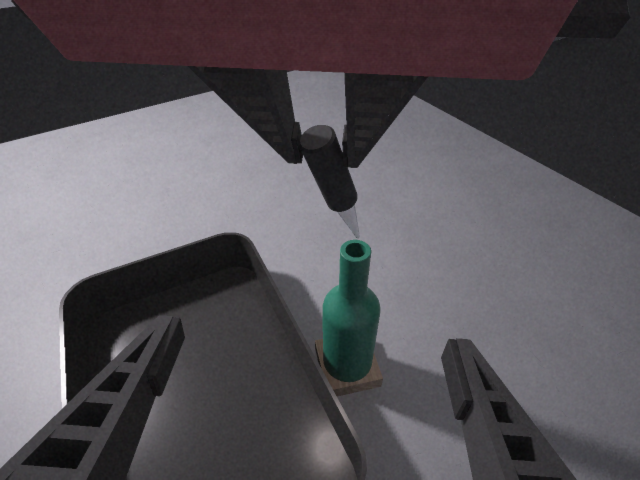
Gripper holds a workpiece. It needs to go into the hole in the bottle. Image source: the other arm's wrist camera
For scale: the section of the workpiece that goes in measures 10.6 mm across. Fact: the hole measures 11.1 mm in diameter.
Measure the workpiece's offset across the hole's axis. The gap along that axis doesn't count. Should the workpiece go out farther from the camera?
No
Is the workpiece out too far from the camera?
Yes
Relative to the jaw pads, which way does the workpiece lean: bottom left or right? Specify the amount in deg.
15 deg right
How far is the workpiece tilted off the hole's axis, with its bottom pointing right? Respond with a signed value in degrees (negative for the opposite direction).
15
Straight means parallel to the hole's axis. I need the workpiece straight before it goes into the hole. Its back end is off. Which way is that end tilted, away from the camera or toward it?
Toward the camera.
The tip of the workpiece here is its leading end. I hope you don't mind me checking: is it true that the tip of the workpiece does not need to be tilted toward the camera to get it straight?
No
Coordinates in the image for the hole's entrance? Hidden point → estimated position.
(355, 250)
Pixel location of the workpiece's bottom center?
(358, 236)
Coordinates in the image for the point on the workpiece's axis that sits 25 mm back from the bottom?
(346, 209)
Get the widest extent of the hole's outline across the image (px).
21
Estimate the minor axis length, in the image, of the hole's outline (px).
15
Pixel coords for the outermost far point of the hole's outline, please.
(356, 242)
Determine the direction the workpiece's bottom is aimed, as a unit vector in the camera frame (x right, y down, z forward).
[0.30, 0.51, 0.80]
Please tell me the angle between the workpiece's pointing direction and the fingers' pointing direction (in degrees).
19
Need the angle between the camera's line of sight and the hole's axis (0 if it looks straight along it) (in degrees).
44
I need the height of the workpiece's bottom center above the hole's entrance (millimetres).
8.5
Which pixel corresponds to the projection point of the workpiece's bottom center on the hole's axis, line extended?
(356, 238)
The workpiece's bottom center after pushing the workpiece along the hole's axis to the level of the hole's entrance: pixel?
(357, 248)
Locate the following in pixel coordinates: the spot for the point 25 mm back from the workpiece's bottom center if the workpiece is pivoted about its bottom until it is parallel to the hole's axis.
(360, 199)
